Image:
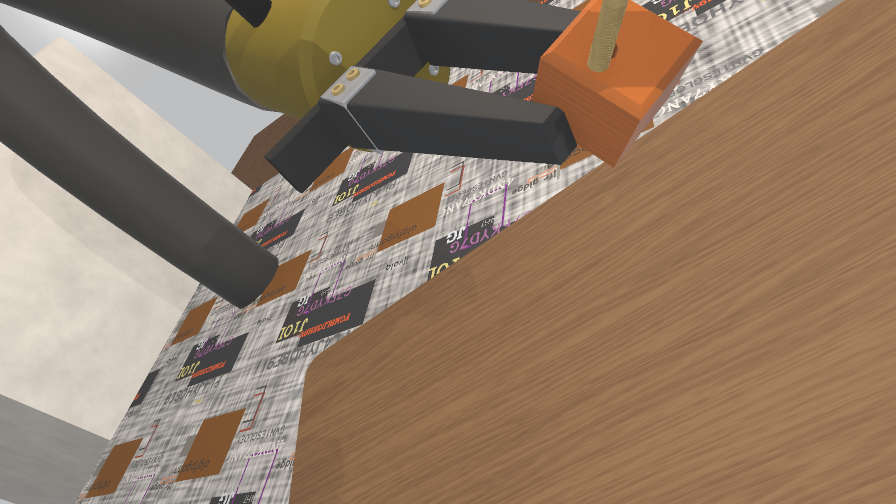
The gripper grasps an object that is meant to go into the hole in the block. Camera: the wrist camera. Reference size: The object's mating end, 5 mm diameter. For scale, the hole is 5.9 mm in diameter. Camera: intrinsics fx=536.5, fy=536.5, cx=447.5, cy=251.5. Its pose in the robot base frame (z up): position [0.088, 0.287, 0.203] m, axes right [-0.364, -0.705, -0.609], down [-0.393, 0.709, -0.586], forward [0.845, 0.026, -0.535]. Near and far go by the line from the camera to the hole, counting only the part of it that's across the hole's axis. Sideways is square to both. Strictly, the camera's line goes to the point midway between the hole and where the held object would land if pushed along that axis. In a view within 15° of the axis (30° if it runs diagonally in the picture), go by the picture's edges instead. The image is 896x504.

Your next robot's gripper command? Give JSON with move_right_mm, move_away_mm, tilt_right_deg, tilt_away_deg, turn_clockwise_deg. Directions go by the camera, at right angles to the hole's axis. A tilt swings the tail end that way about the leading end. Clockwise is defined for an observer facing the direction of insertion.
{"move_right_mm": 0.5, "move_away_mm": 4.9, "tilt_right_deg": 3, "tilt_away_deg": -4, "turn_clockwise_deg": 0}

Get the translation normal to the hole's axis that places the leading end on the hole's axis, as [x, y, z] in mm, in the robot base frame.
[1.9, -4.6, 0.4]

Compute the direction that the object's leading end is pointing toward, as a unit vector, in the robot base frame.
[0.60, 0.26, -0.76]

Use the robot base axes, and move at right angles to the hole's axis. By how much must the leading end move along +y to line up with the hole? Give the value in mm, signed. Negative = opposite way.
-4.6
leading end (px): x=597, y=64
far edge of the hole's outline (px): x=609, y=39
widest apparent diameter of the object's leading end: 21 px
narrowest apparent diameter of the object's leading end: 16 px
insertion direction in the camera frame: [0.03, 0.31, 0.95]

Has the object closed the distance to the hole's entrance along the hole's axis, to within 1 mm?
yes
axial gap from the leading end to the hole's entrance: 0.3 mm
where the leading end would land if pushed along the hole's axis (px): x=597, y=65
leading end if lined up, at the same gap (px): x=606, y=48
